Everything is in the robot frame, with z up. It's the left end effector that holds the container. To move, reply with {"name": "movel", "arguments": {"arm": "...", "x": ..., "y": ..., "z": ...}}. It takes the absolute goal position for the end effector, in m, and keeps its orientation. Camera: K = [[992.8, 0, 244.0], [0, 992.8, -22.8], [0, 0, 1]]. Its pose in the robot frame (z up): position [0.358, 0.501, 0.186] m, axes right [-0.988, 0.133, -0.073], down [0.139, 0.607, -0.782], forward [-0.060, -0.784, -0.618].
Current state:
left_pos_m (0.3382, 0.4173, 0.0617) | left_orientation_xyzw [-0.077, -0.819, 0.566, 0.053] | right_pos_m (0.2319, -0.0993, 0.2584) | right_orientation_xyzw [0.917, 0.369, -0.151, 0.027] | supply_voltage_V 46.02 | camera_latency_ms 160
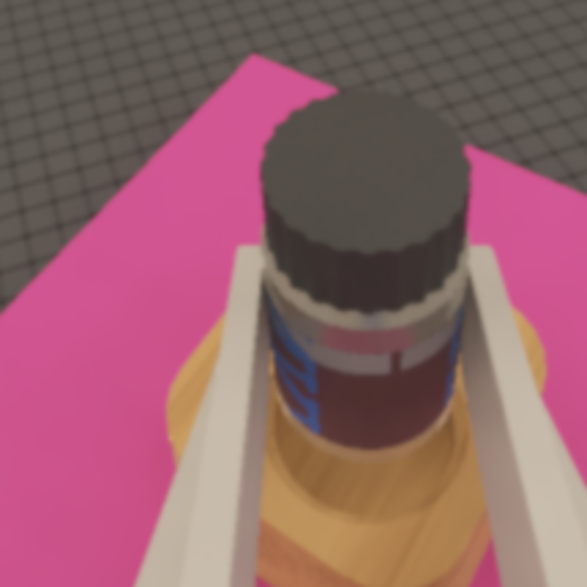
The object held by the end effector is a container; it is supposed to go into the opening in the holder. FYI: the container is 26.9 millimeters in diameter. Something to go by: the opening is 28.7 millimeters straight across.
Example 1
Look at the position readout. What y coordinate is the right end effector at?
-0.0993 m
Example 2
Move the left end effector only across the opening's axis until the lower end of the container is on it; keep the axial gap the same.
{"name": "movel", "arguments": {"arm": "left", "x": 0.3382, "y": 0.4173, "z": 0.0617}}
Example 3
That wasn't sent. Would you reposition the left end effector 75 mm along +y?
{"name": "movel", "arguments": {"arm": "left", "x": 0.3382, "y": 0.4923, "z": 0.0617}}
